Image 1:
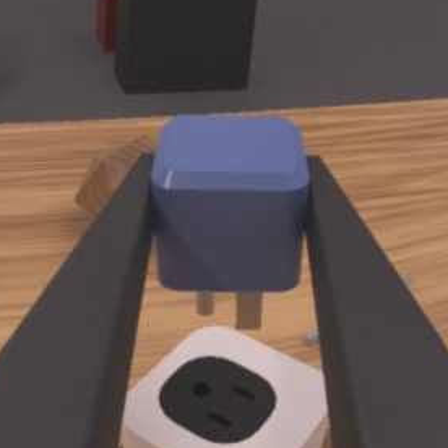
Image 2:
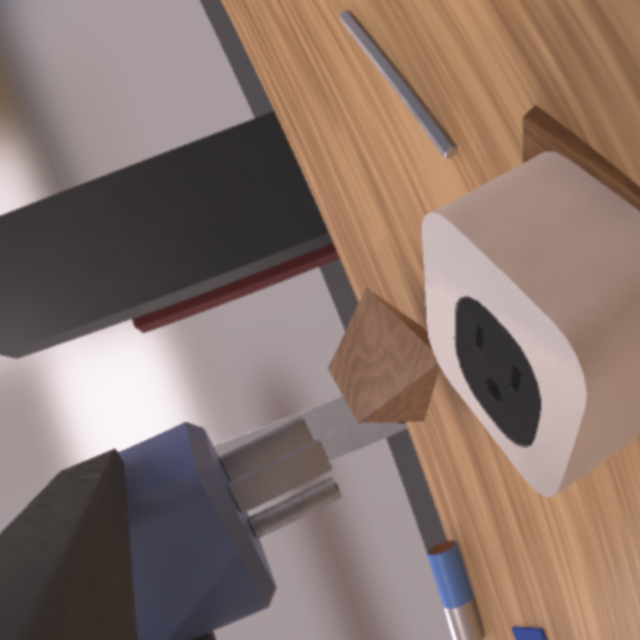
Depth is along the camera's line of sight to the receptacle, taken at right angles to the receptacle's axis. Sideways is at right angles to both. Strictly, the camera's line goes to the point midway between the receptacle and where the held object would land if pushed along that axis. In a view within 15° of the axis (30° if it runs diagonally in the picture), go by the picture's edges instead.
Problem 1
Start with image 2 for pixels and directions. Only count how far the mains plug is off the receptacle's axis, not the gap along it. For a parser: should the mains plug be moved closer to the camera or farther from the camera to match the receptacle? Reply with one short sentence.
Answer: It should be moved farther from the camera.
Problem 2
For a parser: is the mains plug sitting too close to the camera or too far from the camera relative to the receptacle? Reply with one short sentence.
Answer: It is too close to the camera.
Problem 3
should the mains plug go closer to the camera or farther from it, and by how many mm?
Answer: farther from the camera, 1.4 mm
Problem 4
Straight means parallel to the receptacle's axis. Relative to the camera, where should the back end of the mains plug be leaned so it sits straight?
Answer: Toward the camera
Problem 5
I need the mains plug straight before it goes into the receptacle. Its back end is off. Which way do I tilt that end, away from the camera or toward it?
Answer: Toward the camera.
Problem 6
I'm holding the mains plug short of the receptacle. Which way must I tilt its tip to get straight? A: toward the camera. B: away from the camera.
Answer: B
